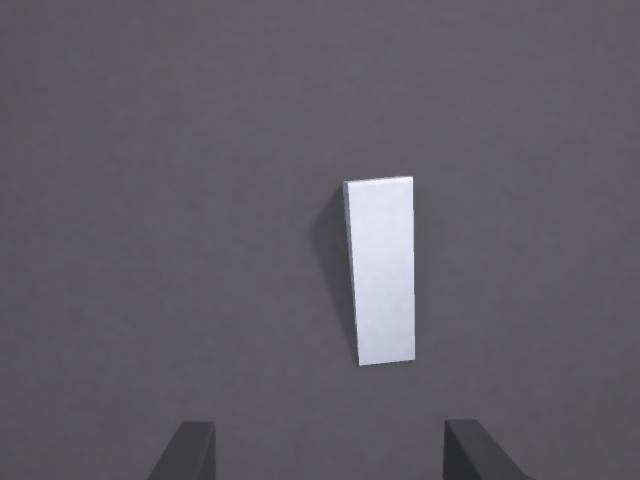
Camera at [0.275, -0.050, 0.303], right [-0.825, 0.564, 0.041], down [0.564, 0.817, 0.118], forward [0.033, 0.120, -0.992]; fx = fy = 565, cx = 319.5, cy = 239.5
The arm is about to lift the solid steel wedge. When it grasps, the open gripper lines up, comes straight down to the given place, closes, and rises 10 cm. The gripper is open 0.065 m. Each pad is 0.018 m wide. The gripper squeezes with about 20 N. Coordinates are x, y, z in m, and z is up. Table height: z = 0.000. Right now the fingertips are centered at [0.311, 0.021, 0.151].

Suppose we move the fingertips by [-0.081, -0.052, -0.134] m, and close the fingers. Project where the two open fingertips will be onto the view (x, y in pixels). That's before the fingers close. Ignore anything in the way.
[324, 151] and [452, 152]

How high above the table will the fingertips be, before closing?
0.016 m

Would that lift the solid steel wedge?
No

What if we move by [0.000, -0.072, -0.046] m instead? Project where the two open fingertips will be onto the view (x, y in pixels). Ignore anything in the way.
[111, 226] and [299, 227]

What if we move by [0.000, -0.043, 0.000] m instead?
[123, 330] and [360, 330]
